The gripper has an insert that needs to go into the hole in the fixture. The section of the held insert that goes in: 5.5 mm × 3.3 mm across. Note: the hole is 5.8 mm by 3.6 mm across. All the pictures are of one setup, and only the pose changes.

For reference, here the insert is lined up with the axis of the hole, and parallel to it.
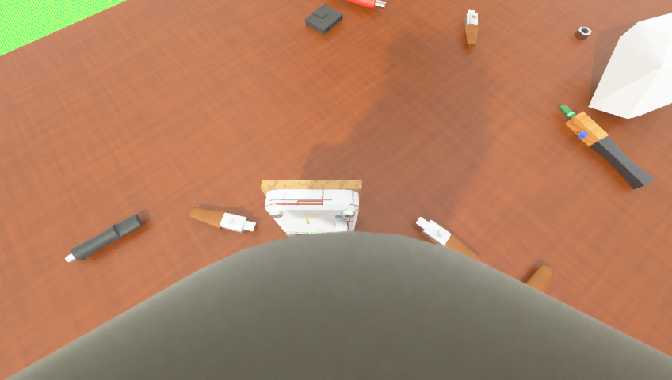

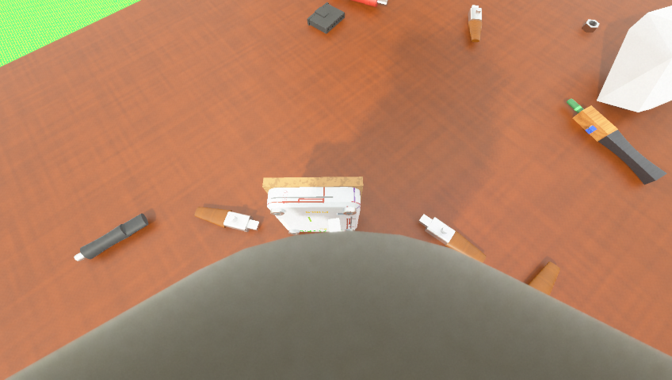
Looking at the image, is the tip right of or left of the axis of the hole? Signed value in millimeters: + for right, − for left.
-4.9
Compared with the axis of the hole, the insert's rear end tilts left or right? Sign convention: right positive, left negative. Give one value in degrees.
8
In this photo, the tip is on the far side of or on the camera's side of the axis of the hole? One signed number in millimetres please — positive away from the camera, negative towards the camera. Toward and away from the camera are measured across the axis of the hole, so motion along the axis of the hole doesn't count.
-3.2
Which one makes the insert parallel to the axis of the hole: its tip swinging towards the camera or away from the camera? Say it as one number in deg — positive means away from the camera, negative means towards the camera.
7
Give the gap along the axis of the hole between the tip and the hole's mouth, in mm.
3.6

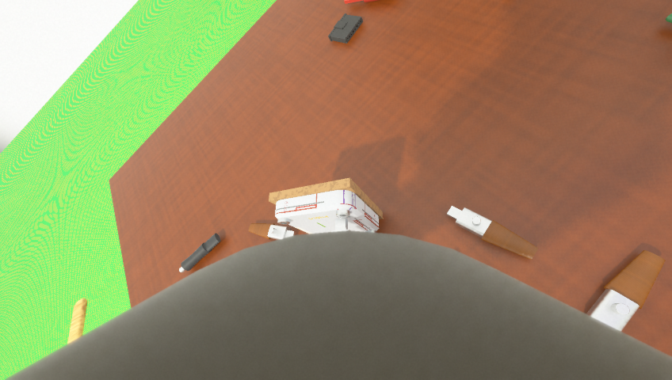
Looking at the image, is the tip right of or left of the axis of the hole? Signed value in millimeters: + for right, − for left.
-1.1
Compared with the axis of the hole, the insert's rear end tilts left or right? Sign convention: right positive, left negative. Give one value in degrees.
0
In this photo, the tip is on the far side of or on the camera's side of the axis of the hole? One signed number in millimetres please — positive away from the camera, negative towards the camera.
-2.2
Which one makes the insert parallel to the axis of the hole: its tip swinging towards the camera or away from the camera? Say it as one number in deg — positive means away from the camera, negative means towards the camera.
1
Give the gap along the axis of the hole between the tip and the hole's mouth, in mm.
2.0

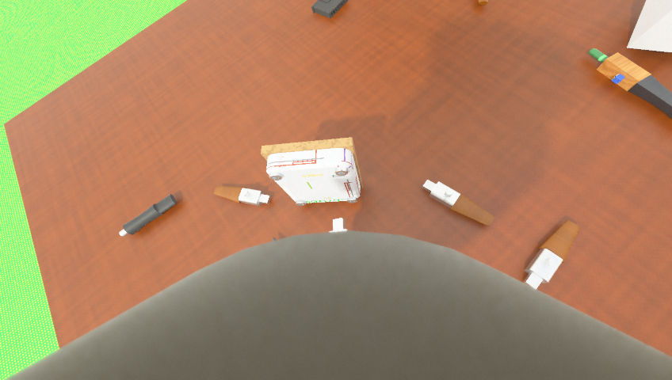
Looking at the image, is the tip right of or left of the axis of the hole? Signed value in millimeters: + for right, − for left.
0.5
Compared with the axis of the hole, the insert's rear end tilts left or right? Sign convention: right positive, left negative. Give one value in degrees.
2
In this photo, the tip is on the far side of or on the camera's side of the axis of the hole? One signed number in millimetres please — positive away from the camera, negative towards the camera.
2.7
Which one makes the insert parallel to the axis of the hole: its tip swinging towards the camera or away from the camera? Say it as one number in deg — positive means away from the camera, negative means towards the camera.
-1
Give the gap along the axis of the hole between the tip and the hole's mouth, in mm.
22.6

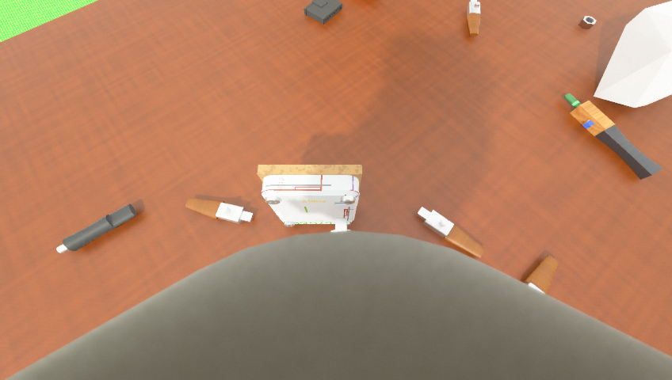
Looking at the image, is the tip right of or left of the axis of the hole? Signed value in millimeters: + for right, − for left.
-0.1
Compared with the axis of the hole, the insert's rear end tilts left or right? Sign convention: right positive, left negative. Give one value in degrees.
1
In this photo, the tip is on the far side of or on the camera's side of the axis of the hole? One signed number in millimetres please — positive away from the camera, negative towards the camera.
6.1
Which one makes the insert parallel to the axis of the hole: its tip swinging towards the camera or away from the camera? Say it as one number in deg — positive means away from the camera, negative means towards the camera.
1
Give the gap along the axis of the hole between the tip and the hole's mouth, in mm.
6.0

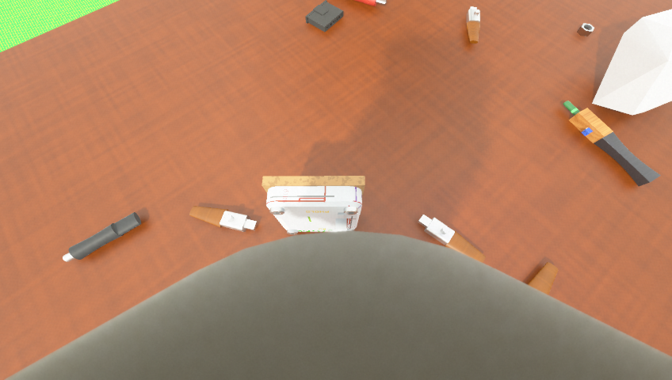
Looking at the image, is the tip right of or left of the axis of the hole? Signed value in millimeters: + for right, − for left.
-1.5
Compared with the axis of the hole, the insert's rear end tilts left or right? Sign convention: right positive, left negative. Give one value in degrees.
0
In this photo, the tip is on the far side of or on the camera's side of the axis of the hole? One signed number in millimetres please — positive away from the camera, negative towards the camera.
3.0
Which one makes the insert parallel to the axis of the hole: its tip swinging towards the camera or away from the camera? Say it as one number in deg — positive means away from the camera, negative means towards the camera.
0
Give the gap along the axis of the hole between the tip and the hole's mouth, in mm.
1.9
